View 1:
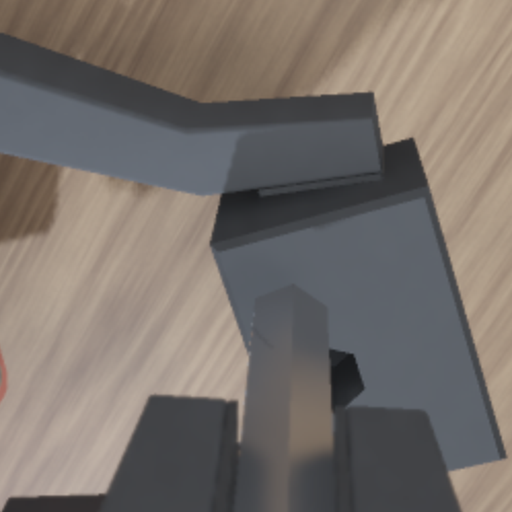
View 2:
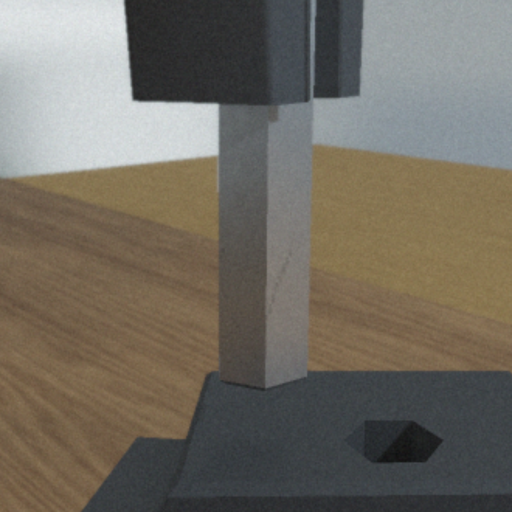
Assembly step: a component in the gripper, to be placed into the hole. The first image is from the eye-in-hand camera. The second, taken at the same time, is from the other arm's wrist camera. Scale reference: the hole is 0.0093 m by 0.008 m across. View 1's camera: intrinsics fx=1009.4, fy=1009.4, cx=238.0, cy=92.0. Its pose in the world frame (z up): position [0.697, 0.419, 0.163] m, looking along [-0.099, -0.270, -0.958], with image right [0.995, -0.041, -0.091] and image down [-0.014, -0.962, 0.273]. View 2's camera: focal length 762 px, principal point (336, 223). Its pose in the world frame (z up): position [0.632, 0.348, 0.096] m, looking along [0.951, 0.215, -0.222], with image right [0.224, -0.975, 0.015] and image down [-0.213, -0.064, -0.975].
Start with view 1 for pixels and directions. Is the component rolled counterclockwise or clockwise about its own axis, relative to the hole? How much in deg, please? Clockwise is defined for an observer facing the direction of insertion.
23 degrees clockwise

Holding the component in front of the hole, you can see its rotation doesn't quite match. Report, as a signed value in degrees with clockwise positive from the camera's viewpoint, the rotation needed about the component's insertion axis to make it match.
-23 degrees

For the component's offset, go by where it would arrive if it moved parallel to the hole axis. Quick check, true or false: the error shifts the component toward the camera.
True

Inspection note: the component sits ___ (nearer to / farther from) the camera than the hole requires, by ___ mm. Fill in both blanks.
Nearer to, 11 mm

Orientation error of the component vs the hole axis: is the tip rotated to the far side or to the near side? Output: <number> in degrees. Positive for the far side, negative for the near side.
-1

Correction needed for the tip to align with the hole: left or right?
Right

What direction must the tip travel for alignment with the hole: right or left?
Right
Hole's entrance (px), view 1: (325, 380)
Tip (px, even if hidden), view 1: (289, 318)
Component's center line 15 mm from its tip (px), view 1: (286, 400)
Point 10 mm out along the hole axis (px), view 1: (326, 432)
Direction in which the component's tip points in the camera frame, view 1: [0.06, -0.28, 0.96]
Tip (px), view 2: (261, 373)
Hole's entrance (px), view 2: (393, 440)
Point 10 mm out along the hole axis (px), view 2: (397, 336)
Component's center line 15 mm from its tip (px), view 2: (263, 206)
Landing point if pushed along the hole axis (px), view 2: (262, 444)
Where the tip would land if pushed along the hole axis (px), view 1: (290, 289)

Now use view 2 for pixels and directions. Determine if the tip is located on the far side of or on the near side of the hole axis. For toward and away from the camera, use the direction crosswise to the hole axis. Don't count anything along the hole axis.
Near side

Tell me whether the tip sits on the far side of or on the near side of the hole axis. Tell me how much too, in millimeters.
1 mm to the near side

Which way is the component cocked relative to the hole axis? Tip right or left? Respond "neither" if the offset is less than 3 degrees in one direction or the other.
neither
